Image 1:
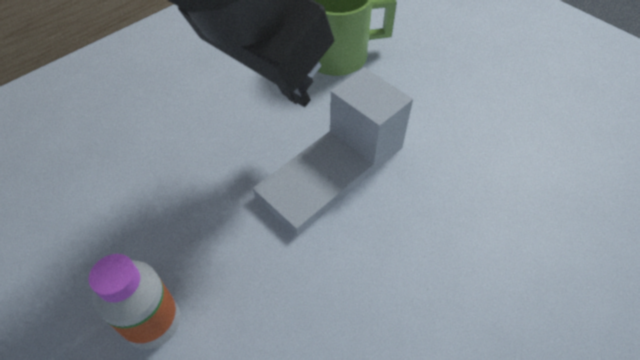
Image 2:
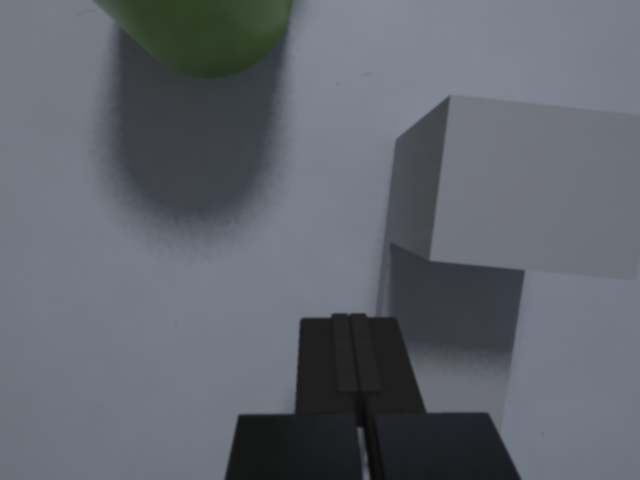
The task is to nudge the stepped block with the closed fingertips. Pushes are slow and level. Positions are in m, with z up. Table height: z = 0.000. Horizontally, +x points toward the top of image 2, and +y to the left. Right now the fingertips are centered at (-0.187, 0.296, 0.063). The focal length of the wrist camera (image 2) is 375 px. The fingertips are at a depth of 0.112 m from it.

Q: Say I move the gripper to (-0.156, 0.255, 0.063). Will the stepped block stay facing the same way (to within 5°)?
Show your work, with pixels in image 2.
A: The push goes from (348, 330) to (489, 224).
In image 2, it goes mostly right.
The center of mass is at (470, 252). Projected to the push's height, it's at (522, 268).
The push's line passes above the center of mass.
Pushing right, above the center of mass, turns it clockwise.
Answer: No.
